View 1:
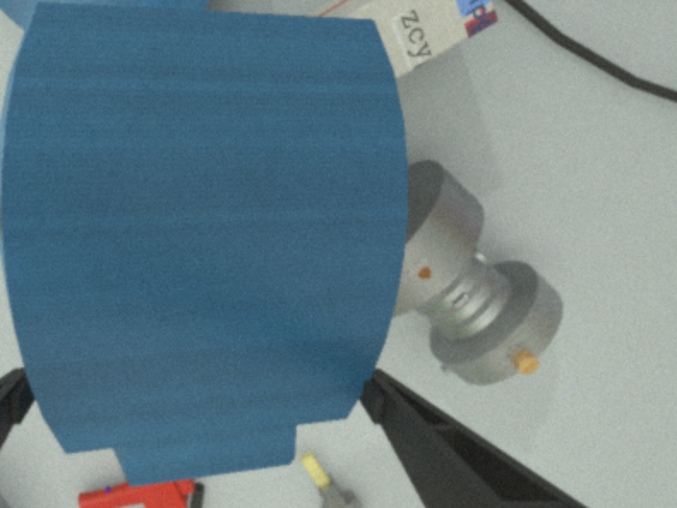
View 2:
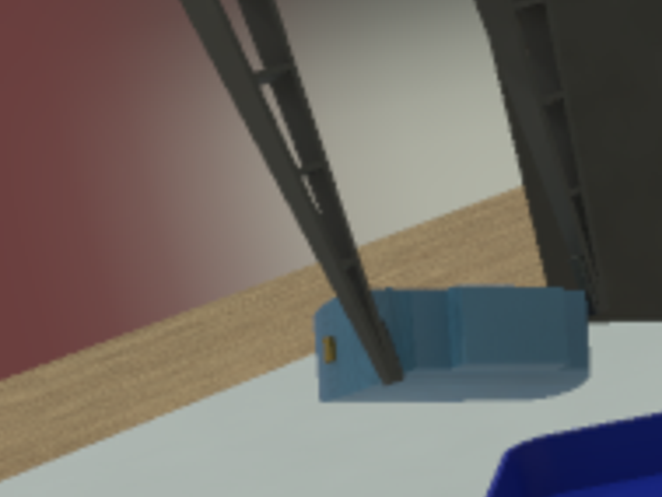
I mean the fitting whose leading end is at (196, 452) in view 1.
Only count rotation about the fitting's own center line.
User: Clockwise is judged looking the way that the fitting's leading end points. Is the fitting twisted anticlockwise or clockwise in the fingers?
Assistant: Anticlockwise
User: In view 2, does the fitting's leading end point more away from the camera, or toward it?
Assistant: Toward
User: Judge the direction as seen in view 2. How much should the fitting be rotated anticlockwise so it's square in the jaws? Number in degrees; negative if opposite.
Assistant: 17
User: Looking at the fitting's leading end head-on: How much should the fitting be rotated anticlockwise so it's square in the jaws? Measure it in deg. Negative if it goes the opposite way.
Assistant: 17
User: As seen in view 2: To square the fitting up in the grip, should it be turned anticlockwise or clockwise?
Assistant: Anticlockwise
